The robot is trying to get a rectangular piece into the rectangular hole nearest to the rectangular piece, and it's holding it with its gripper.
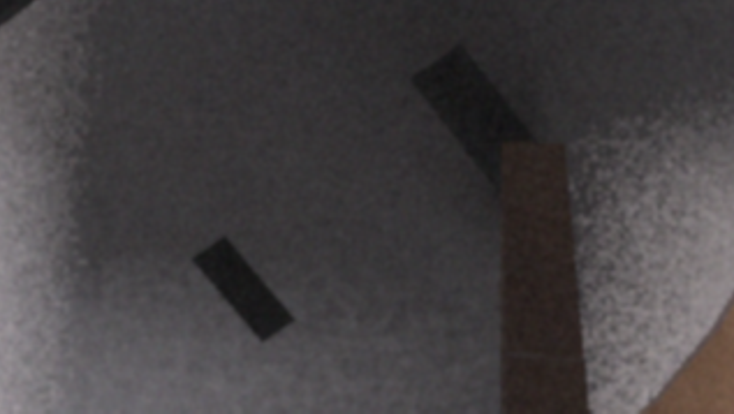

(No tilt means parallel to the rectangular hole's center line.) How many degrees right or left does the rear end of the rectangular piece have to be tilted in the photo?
3° right.

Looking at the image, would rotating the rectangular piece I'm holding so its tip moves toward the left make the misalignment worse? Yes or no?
No

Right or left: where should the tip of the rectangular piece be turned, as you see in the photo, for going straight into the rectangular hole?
left

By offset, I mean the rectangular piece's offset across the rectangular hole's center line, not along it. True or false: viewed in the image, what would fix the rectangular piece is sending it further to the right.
False

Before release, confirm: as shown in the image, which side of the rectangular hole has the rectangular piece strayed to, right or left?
Right

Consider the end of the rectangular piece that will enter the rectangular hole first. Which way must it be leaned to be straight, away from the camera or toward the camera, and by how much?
Away from the camera, 4°

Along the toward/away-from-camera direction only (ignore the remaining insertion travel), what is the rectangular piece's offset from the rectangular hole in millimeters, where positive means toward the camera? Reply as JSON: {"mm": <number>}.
{"mm": -6.2}

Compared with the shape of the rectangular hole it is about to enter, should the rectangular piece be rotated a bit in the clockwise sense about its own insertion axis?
No

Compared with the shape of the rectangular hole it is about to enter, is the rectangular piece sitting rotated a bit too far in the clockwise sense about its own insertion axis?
Yes

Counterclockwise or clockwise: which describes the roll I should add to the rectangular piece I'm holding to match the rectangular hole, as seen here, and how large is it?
Counterclockwise, 36°.
